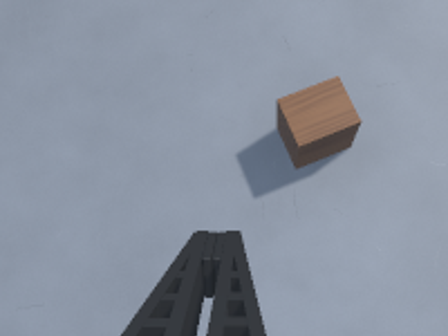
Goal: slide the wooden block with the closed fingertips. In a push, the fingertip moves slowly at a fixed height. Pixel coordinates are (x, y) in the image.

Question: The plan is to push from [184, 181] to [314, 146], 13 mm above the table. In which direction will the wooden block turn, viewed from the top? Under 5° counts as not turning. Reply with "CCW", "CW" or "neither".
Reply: CCW
